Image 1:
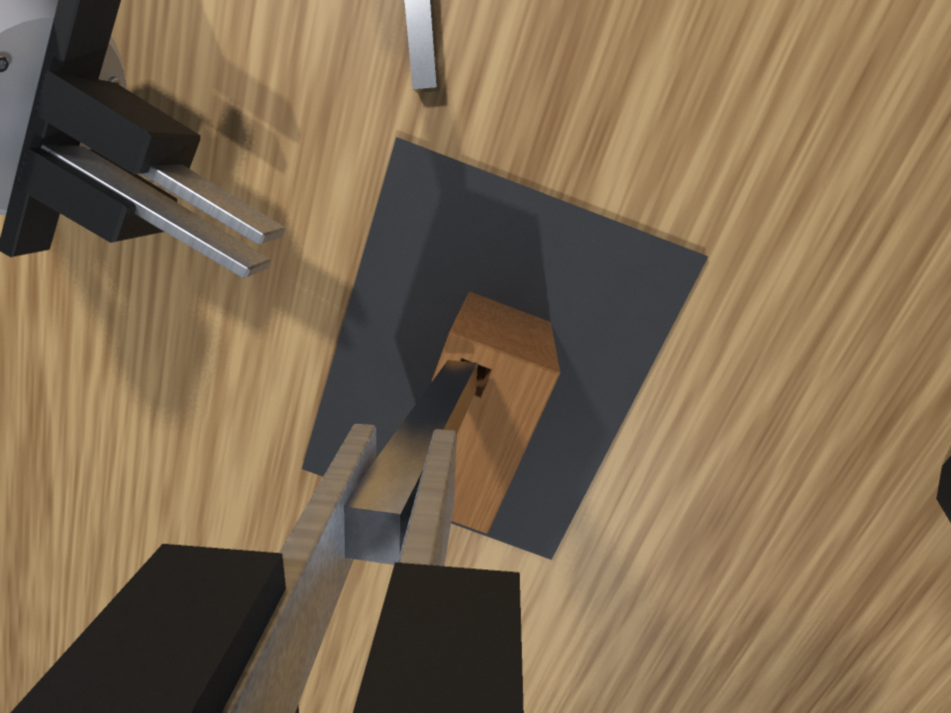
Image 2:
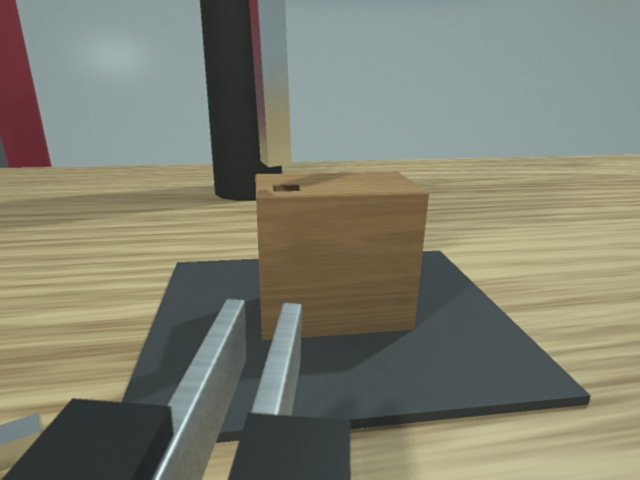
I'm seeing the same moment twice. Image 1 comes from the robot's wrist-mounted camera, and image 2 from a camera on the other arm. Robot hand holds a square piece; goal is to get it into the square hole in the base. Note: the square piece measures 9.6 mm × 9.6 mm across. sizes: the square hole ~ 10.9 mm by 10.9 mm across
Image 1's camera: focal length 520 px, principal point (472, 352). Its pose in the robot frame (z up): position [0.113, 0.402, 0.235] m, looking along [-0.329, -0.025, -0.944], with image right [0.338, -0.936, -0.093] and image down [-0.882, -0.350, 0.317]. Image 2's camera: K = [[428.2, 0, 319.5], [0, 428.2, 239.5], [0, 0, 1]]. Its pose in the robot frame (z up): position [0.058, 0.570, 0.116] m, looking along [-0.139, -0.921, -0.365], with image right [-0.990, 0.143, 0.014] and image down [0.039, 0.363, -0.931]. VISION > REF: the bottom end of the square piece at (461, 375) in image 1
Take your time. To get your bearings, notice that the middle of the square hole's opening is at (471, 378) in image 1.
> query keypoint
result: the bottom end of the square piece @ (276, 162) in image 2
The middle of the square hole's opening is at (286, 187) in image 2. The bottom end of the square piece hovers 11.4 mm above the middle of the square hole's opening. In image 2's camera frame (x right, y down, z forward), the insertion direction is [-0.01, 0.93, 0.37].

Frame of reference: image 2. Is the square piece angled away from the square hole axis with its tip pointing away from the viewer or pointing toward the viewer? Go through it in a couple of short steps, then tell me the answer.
If it were straight, the square piece would be seen about 79° from end-on
It's seen about 74° from end-on
Its tail end leans 79 - 74 = 5° toward the viewer, so its tip points away from the viewer
Answer: Away

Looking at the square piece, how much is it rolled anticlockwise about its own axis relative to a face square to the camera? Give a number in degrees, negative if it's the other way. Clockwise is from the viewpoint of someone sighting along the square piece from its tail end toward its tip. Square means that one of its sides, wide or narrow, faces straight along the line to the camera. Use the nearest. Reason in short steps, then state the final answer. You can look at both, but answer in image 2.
Across its tip, its midline runs from (264, 164) to (287, 161)
Square to the camera, that would run from (263, 162) to (288, 162)
So it's rolled about 19° anticlockwise
Answer: 19

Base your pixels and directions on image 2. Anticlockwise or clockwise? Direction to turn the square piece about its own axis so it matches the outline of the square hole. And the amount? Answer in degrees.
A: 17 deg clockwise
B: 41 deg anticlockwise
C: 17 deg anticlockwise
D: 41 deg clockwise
A

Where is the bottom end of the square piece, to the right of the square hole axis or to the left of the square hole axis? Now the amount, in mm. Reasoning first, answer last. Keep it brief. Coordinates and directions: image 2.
Tip at (276, 162), square hole at (286, 187)
Gap along the axis ≈ 11.4 mm
Pushed straight in, it lands at (276, 190)
Its miss has a component of 9.8 px to the left
Scale that way ≈ 2.42 px/mm
Offset = 9.8 / 2.42 = 4.0 mm
Answer: Left, 4.0 mm

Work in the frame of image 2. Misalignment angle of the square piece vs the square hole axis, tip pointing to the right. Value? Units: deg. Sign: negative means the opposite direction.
2

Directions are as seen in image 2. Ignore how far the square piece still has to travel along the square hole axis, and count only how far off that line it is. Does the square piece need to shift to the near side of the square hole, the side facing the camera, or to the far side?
far

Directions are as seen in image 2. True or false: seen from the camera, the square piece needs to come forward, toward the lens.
False
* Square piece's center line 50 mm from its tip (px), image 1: (424, 442)
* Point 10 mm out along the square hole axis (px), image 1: (468, 389)
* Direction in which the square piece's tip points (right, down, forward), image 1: [0.15, -0.26, 0.95]
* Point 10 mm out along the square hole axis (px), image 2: (286, 164)
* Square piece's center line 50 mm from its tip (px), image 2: (268, 22)
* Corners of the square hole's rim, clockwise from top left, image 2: (272, 184), (298, 184), (300, 190), (273, 191)
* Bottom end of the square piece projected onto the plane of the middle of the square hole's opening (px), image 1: (465, 363)

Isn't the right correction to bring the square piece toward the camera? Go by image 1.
No

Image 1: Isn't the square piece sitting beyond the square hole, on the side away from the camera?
No
